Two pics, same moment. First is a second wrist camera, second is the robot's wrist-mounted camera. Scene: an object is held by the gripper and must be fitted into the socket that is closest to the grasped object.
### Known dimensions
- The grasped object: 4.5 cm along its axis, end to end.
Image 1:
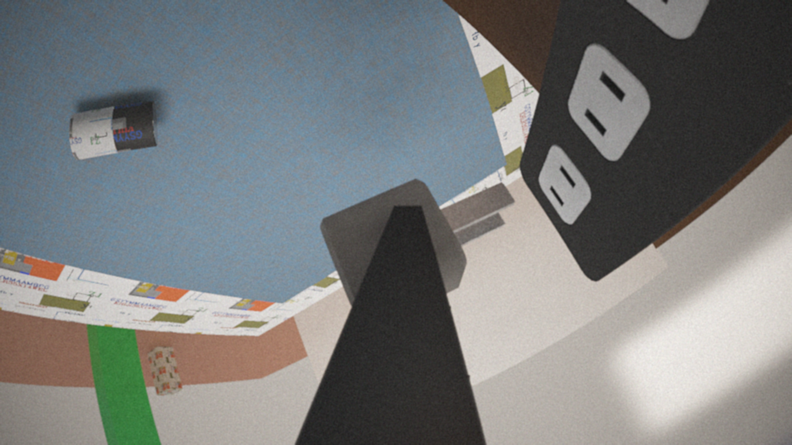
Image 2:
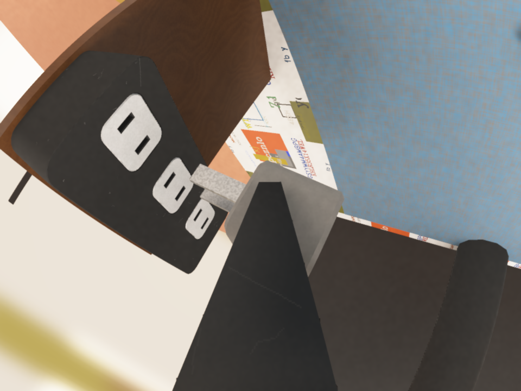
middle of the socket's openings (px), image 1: [561, 186]
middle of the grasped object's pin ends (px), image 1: [504, 204]
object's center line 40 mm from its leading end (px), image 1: [362, 269]
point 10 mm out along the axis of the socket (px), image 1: [537, 199]
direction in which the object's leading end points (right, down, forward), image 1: [0.91, -0.40, 0.11]
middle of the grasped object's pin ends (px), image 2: [199, 181]
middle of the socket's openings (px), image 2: [134, 134]
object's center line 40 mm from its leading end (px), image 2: [310, 233]
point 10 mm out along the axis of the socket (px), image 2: [153, 142]
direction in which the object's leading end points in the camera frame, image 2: [-0.88, -0.40, 0.26]
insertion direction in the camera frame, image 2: [-0.87, -0.37, 0.31]
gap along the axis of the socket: 25.3 mm
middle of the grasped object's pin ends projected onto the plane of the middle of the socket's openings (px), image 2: [148, 158]
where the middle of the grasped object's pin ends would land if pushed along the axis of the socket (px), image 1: [576, 168]
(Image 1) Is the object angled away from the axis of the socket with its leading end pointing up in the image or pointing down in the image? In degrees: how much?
down, 1.1°
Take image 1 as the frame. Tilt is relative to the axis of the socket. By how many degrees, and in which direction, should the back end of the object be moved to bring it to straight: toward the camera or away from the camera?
3.2°, away from the camera
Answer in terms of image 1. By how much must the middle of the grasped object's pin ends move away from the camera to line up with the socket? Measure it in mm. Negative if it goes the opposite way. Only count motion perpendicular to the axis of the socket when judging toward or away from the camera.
12.9
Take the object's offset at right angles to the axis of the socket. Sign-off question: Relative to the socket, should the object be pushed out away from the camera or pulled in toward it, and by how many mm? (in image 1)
Out away from the camera, 12.9 mm
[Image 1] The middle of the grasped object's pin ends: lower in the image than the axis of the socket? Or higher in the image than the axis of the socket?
higher
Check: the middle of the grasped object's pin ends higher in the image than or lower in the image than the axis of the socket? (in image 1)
higher
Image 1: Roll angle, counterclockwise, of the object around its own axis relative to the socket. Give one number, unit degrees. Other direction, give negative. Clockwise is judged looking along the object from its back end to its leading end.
0.0
